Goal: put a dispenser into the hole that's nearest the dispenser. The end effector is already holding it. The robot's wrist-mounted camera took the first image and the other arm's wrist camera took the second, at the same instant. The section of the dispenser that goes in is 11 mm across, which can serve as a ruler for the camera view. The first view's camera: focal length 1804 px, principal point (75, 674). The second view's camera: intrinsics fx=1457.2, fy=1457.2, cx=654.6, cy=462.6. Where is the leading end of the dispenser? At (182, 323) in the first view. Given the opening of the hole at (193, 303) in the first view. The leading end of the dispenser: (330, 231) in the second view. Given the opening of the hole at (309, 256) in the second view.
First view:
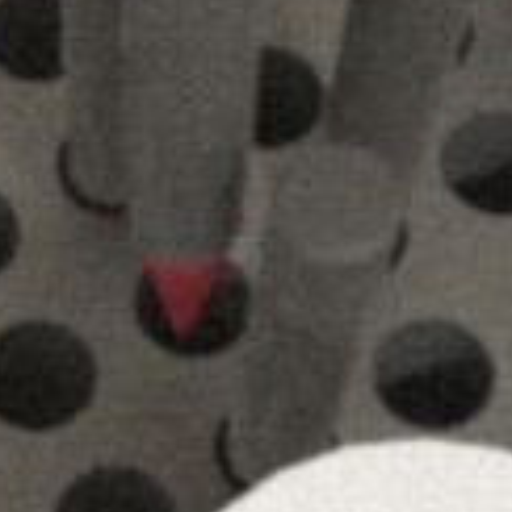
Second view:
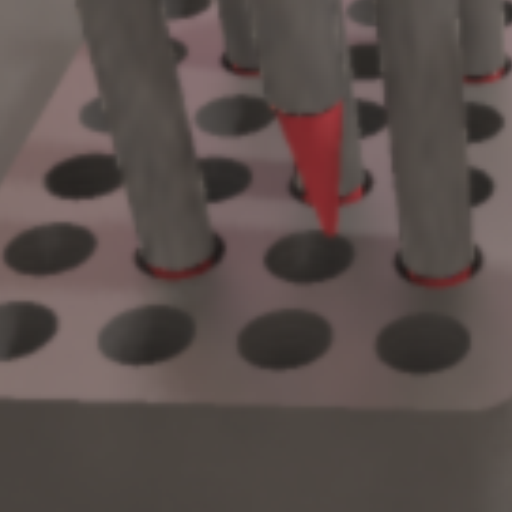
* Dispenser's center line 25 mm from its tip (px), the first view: (185, 220)
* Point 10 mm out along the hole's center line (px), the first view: (197, 265)
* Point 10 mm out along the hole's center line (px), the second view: (301, 207)
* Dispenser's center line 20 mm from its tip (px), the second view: (312, 127)
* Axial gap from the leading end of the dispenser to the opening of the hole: 9 mm
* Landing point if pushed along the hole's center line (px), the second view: (337, 274)
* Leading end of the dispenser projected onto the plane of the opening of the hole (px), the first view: (179, 354)
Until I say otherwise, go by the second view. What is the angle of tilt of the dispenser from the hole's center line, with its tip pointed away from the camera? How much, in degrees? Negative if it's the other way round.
+1
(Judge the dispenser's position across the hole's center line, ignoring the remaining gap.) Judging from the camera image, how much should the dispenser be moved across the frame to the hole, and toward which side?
4 mm toward the left
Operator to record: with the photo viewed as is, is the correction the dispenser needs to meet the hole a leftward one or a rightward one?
Leftward
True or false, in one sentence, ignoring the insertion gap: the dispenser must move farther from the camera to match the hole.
True, it must move farther from the camera.
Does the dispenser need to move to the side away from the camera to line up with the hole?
Yes
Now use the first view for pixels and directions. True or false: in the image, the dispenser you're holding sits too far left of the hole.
True
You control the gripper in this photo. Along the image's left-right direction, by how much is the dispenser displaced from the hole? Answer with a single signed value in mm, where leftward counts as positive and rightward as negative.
+1 mm
